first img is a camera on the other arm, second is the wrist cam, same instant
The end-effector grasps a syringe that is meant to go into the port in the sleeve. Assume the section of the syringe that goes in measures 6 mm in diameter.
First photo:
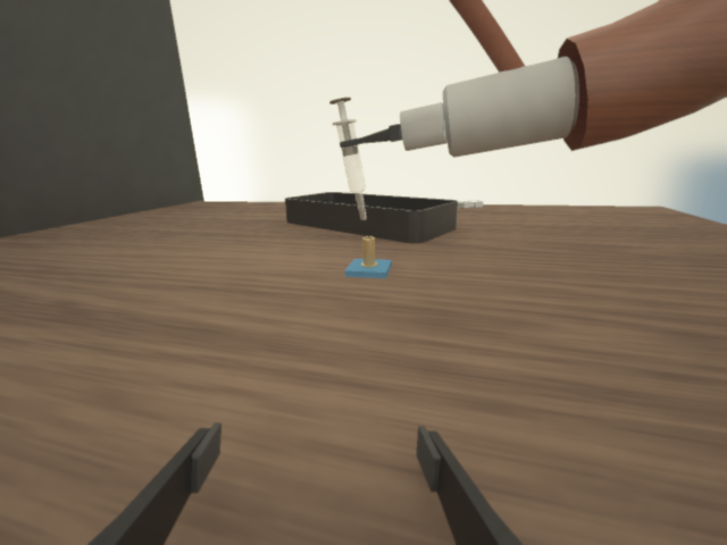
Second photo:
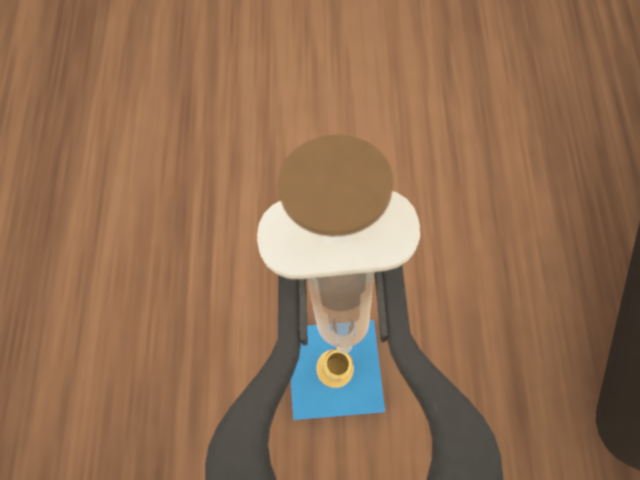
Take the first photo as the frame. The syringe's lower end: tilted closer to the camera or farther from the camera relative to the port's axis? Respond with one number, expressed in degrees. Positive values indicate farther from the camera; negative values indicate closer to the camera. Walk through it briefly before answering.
If it were straight, the syringe would be seen about 80° from end-on
It's seen about 78° from end-on
Its tail end leans 80 - 78 = 2° closer to the camera, so its lower end points farther from the camera
So: 2

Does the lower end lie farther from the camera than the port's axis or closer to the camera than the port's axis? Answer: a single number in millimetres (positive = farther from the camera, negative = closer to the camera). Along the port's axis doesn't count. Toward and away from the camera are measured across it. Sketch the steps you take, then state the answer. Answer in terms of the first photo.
Lower end at x=363, y=219, port at x=368, y=238
Gap along the axis ≈ 15.4 mm
Pushed straight in, it lands at x=364, y=237
Its miss has a component of 0.7 px farther from the camera
Scale that way ≈ 0.28 px/mm
Offset = 0.7 / 0.28 = 2.5 mm
So: 2.5

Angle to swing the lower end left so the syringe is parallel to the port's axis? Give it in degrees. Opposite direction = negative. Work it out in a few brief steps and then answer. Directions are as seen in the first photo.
Lower end at x=363, y=219
50 mm back along its center line: x=351, y=156
If it were straight, that would be at x=361, y=155
The difference has a component of 10.5 px left
At about 1.29 px/mm, that's 10.5 / 1.29 = 8.1 mm
Its tail end leans asin(8.1 / 50) = 9° that way, so its lower end points right
So: 9

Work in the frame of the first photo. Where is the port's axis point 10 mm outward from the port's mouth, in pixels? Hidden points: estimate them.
x=368, y=226

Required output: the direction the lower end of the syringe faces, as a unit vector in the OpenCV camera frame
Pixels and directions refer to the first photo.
[0.19, 0.93, 0.33]

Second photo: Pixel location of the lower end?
x=344, y=345

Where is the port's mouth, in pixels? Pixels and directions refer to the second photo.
x=337, y=363

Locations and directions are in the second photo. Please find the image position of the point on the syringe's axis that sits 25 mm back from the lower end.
x=342, y=321

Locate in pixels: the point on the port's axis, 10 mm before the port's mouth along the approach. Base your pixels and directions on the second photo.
x=339, y=361

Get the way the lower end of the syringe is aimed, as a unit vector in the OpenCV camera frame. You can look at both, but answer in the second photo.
[0.08, 0.45, 0.89]

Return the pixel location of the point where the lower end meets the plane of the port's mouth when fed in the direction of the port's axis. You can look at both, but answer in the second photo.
x=341, y=350
